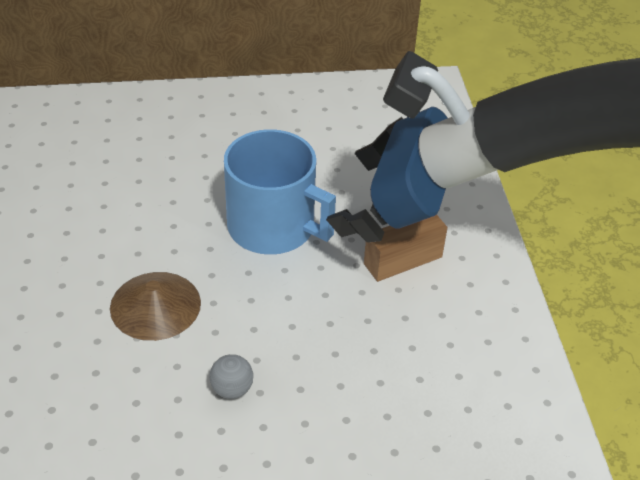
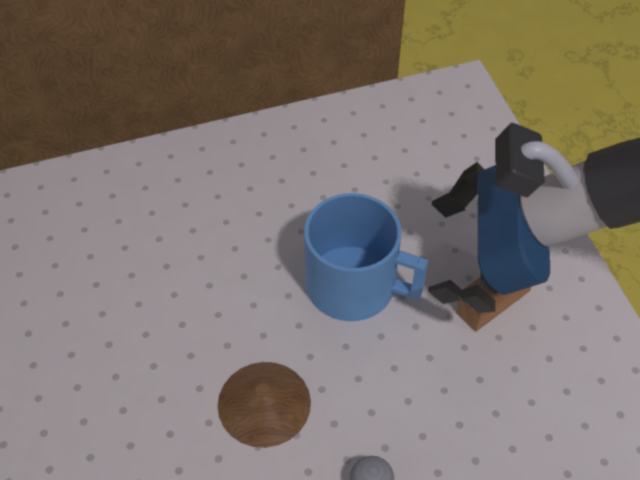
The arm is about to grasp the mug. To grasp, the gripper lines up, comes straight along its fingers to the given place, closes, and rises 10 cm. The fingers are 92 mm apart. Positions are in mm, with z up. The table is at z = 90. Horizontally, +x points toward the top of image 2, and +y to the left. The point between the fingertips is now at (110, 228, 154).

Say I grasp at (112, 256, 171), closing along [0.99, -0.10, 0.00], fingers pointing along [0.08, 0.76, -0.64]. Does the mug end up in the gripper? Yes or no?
No
